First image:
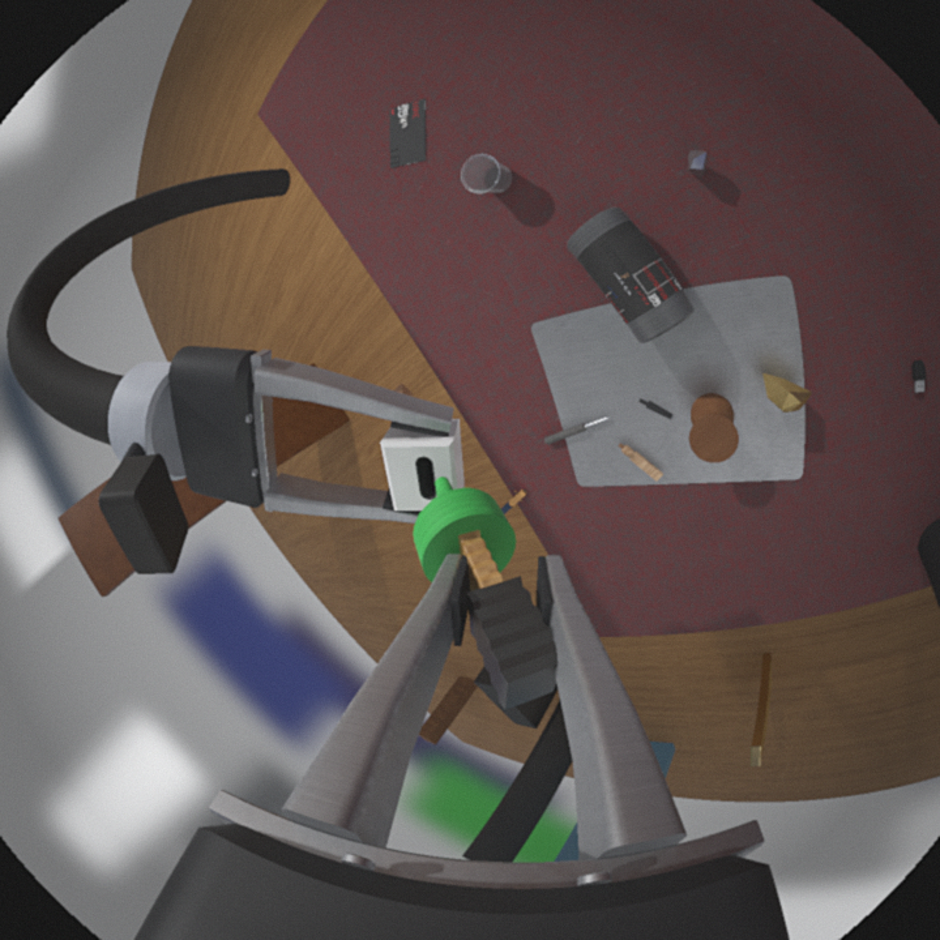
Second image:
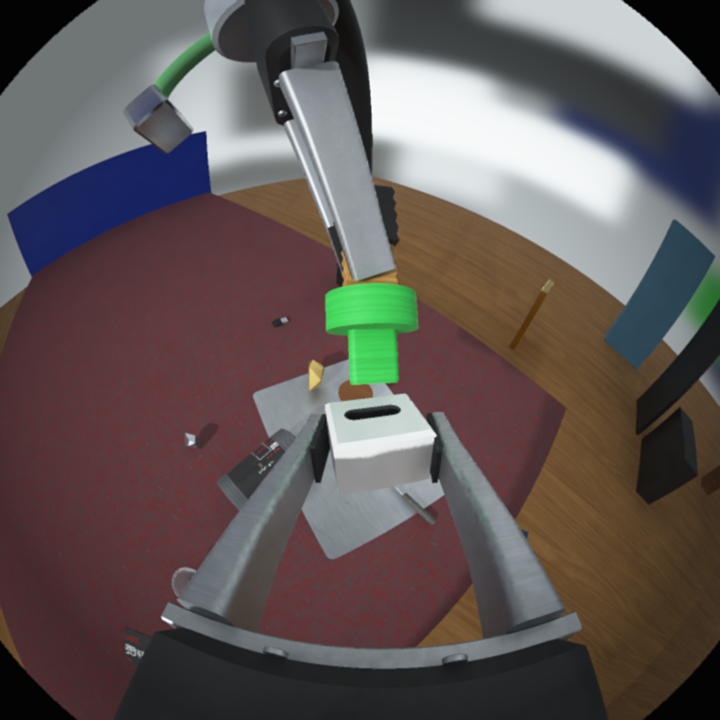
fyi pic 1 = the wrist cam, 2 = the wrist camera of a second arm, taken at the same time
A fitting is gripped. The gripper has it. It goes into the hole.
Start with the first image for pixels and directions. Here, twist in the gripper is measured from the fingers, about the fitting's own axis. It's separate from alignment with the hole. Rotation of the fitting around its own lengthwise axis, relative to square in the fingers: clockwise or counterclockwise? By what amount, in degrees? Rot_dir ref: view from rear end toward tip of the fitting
1° clockwise
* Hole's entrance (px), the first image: (426, 478)
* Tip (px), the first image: (443, 495)
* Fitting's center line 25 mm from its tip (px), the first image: (458, 529)
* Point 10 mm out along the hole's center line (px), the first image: (422, 490)
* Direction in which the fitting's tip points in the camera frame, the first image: [-0.32, -0.55, 0.77]
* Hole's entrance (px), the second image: (373, 412)
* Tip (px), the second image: (374, 383)
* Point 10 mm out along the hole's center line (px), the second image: (372, 392)
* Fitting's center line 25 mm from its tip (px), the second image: (372, 329)
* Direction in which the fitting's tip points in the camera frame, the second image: [0.04, 1.00, -0.01]
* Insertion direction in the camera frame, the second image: [0.03, 0.92, 0.39]
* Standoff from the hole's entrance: 9.4 mm
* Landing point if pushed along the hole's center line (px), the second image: (374, 400)
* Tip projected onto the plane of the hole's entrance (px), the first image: (446, 484)
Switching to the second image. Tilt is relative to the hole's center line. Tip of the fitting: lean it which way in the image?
Left
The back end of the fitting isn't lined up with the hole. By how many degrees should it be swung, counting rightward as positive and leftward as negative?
+2°
